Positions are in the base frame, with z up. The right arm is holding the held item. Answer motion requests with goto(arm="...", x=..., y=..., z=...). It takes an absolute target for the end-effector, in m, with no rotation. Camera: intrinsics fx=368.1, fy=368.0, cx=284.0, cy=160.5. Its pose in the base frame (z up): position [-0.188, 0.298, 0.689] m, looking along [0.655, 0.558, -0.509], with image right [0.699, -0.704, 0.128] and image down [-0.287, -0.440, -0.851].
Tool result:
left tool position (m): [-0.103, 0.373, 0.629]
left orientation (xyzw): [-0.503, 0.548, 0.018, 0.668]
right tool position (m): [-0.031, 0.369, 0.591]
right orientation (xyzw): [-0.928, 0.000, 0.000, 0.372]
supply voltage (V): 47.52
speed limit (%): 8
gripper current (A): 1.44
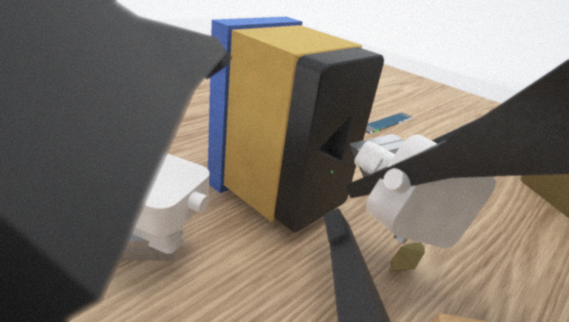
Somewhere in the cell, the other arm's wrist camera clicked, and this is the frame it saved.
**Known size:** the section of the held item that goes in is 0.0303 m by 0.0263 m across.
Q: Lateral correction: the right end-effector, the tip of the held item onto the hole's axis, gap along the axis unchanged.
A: goto(arm="right", x=-0.032, y=0.369, z=0.589)

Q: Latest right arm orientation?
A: [-0.928, 0.000, 0.000, 0.372]
